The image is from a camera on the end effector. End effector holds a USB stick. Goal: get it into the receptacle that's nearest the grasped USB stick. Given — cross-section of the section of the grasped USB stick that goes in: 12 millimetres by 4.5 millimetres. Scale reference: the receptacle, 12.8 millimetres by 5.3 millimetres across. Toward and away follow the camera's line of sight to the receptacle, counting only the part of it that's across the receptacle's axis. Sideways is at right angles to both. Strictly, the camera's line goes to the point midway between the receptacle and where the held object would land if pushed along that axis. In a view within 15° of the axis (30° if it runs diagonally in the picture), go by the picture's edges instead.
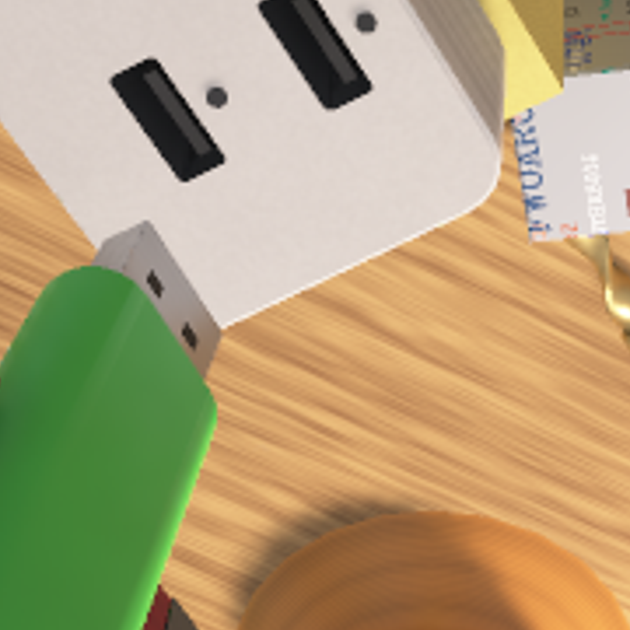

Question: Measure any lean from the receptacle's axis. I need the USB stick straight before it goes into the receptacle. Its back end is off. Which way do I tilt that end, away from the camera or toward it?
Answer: Away from the camera.
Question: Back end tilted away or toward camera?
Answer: toward
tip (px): (164, 287)
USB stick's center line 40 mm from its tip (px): (25, 585)
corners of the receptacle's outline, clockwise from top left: (106, 79), (154, 55), (228, 161), (182, 184)
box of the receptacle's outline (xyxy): [106, 55, 228, 184]
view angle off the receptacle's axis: 29°
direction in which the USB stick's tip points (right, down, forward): [0.01, -0.38, 0.92]
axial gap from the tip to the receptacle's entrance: 26.5 mm
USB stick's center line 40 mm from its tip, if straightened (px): (55, 618)
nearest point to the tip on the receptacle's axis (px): (111, 269)
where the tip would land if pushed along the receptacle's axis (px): (213, 136)
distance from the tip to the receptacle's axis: 4.5 mm
